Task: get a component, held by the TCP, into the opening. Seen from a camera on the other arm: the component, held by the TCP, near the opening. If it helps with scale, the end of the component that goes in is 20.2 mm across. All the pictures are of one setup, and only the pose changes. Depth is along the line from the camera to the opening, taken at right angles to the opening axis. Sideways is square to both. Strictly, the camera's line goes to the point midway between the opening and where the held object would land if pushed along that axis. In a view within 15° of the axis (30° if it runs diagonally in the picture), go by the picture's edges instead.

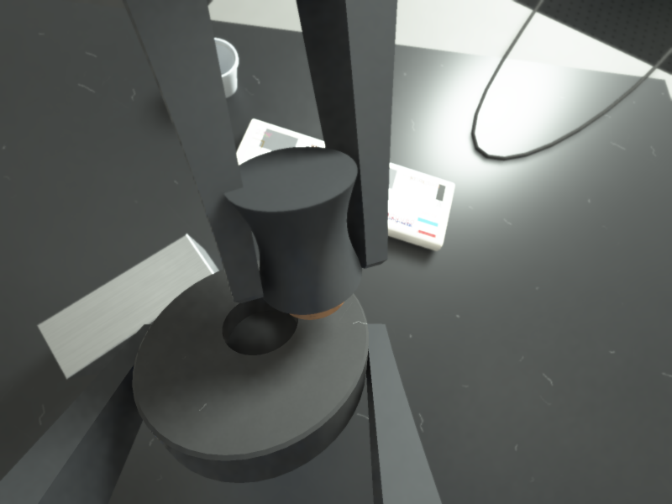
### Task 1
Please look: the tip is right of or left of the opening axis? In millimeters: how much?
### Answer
Right, 16.7 mm
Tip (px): [314, 292]
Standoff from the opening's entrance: 12.4 mm

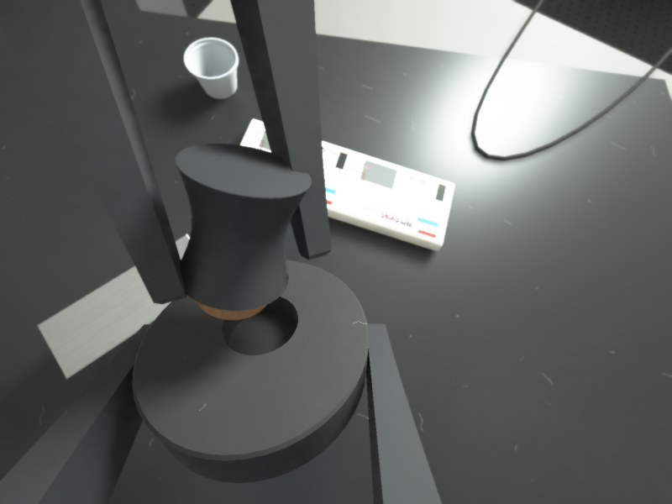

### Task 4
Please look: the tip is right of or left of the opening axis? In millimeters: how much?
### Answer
Left, 5.3 mm
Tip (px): [233, 294]
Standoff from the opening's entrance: 13.8 mm

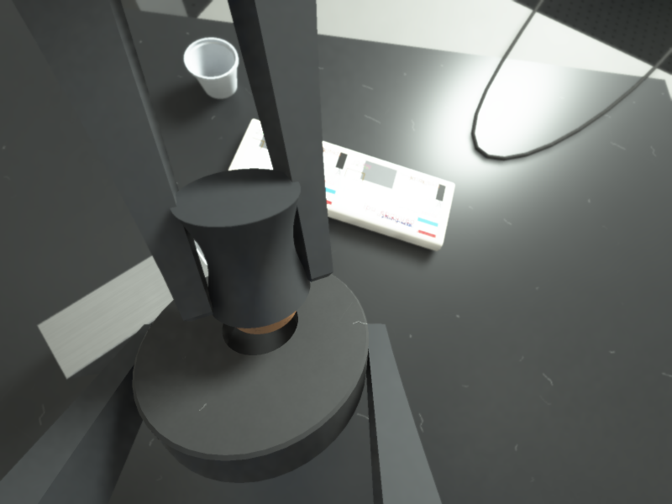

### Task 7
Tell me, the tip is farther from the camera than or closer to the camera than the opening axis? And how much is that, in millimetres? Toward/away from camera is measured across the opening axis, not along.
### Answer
Closer, 0.9 mm

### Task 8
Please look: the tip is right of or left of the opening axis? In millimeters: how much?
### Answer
Right, 2.0 mm
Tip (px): [264, 307]
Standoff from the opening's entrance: 6.9 mm

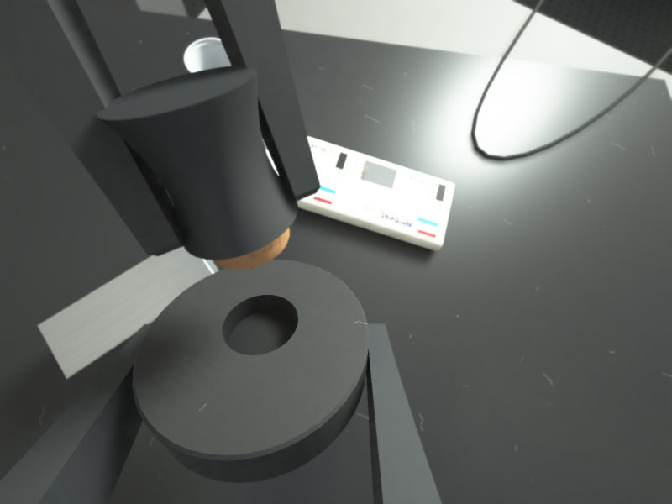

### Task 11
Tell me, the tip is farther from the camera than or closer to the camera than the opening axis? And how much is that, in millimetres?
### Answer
Farther, 1.3 mm

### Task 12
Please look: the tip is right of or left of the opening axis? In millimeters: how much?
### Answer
Right, 2.6 mm
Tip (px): [252, 243]
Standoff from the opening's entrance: 29.2 mm

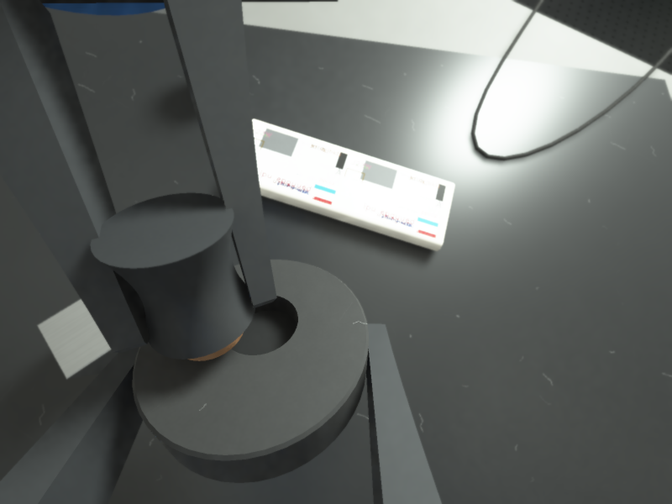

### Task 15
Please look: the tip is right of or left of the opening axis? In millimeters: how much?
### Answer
Left, 14.0 mm
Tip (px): [210, 331]
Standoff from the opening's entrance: 2.7 mm

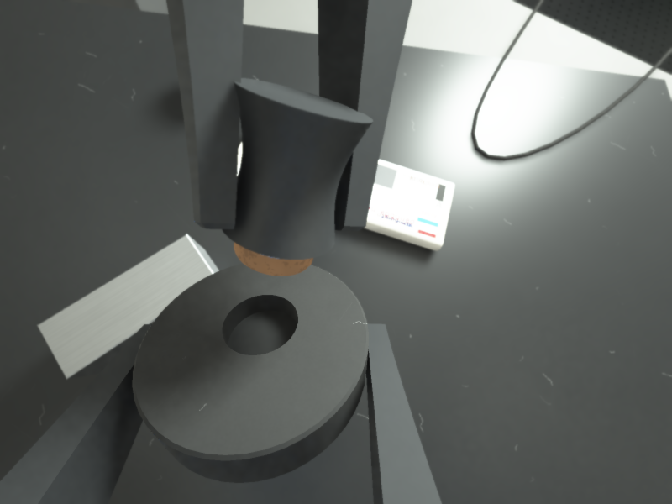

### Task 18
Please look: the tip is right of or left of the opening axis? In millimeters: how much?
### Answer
Right, 7.5 mm
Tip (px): [274, 252]
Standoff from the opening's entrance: 27.2 mm

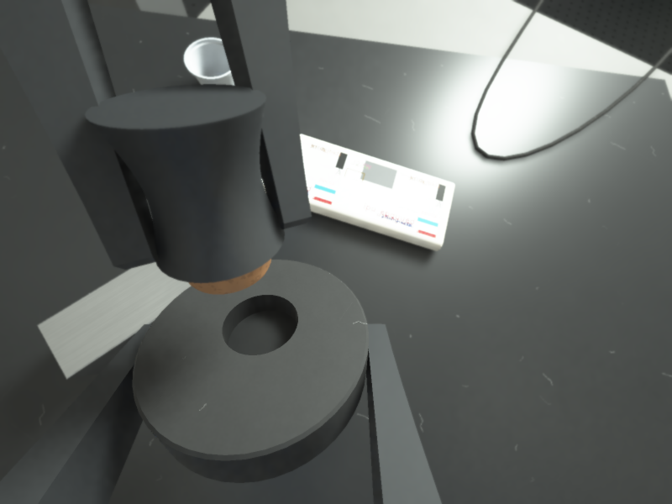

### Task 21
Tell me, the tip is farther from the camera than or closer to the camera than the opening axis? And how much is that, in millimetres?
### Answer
Closer, 3.2 mm

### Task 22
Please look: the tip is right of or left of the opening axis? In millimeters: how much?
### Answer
Left, 3.9 mm
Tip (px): [230, 265]
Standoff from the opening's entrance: 27.5 mm

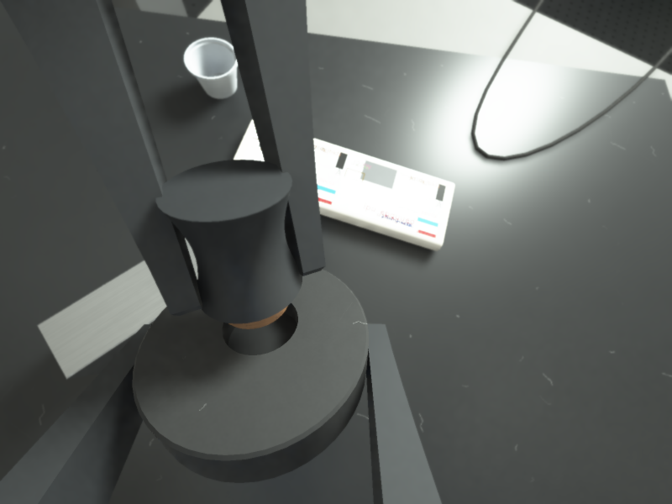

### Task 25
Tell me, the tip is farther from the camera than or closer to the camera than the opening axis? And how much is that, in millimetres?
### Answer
0.0 mm

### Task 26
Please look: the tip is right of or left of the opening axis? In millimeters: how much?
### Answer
0.0 mm
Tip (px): [255, 301]
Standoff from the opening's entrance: 9.3 mm
